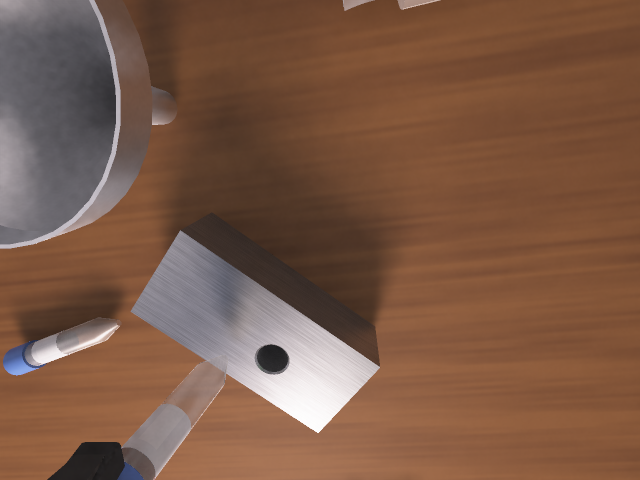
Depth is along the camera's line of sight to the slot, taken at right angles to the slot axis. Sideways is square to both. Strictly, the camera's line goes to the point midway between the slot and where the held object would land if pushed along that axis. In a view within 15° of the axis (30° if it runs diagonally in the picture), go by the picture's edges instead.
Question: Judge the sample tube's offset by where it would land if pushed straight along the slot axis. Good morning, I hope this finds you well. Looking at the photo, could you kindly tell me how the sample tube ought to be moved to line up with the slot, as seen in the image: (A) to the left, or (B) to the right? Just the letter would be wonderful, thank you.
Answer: B

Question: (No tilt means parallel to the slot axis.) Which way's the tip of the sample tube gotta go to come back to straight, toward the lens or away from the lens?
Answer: Away

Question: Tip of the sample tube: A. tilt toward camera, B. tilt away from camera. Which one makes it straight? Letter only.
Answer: B

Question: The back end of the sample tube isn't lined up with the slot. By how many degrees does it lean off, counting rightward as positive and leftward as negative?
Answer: -8°

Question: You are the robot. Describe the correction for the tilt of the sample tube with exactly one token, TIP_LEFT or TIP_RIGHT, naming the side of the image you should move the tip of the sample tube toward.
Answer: TIP_LEFT

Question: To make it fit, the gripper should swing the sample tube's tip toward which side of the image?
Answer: Left
